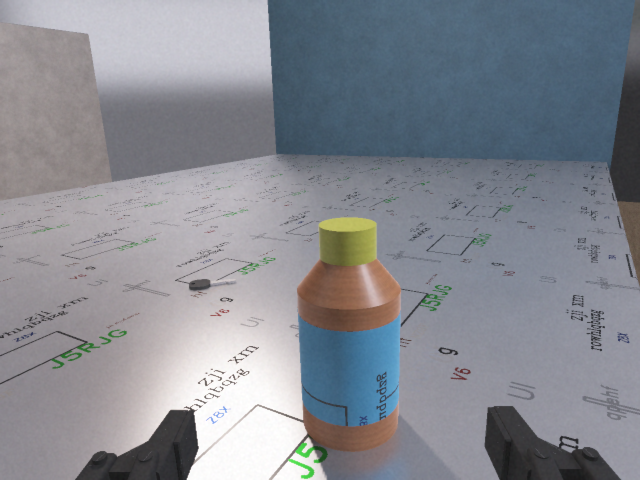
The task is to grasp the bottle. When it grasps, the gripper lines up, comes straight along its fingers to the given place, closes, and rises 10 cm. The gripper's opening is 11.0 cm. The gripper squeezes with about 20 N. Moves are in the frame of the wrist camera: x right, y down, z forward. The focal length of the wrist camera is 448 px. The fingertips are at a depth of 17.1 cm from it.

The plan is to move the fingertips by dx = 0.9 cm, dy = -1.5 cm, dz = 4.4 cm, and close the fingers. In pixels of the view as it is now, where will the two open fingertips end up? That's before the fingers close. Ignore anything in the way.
(239, 359) and (469, 355)

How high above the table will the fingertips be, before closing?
4.9 cm

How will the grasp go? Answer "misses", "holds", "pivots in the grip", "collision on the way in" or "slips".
slips

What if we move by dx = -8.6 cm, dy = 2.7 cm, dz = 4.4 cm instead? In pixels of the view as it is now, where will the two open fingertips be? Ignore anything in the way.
(43, 446) and (270, 444)

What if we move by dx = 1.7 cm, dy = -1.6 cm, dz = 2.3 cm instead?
(250, 371) and (505, 367)
